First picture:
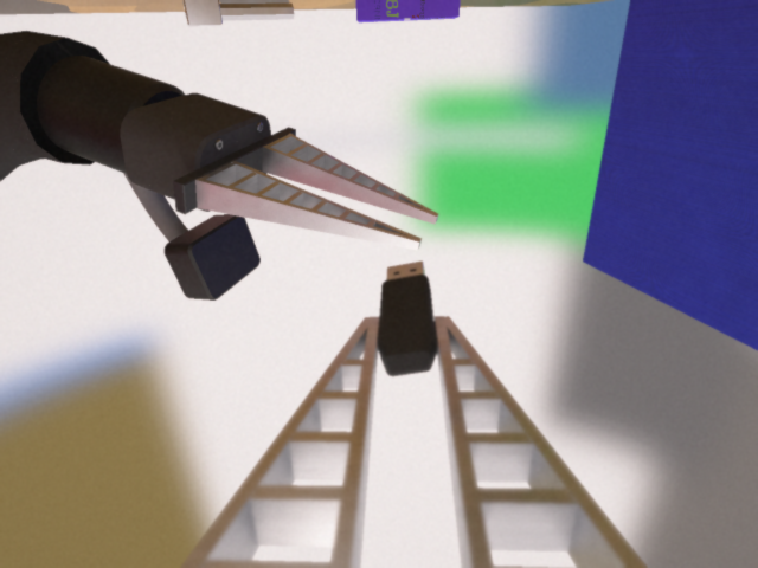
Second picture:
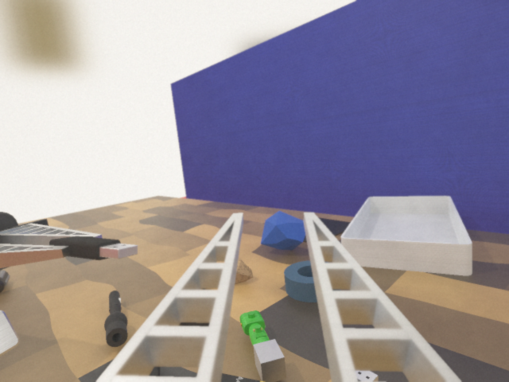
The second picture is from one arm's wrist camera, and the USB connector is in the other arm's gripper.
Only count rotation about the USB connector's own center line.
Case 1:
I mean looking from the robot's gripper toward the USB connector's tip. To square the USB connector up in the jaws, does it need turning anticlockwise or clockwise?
Clockwise
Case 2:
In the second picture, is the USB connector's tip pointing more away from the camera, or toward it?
Toward
